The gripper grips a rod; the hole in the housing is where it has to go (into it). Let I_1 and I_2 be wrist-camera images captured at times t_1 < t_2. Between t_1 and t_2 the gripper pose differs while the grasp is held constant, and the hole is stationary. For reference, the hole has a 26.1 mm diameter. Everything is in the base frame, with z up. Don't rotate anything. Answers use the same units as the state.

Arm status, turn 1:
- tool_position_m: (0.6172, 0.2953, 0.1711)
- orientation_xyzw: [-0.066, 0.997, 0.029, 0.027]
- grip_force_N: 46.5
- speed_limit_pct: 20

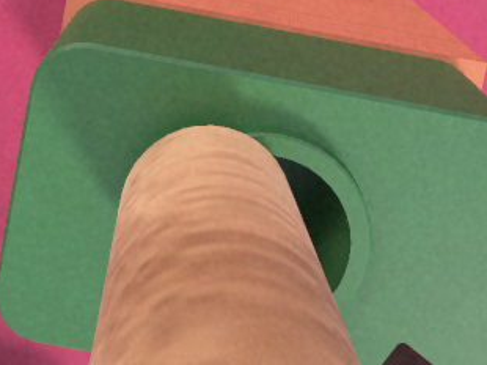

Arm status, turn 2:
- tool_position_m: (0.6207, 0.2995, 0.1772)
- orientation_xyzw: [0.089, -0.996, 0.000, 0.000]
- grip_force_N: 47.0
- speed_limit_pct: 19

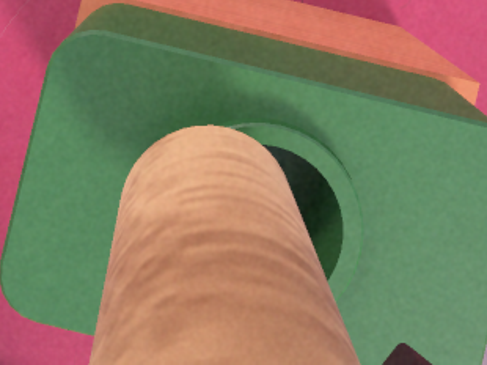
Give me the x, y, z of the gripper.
(0.6207, 0.2995, 0.1772)
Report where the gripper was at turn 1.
(0.6172, 0.2953, 0.1711)
